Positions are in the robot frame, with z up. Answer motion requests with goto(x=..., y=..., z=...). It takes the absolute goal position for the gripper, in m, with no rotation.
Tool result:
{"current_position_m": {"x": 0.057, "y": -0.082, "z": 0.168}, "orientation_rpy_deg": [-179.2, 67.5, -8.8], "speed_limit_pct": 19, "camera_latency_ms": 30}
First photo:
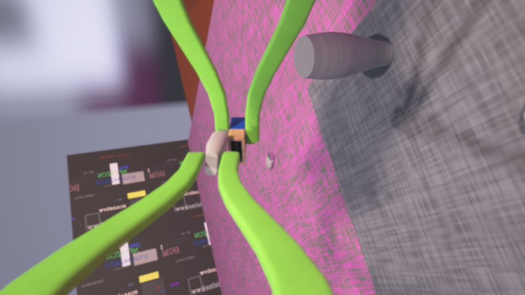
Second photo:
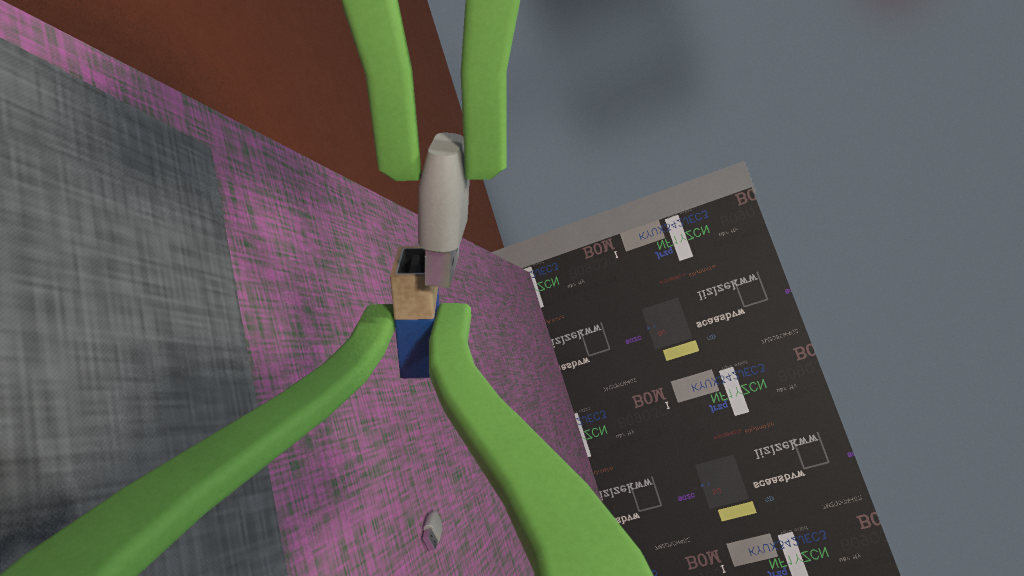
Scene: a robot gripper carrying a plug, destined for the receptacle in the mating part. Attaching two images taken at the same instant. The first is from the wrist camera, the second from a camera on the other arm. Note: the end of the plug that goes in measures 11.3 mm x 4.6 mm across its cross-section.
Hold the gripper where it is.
goto(x=0.057, y=-0.082, z=0.168)
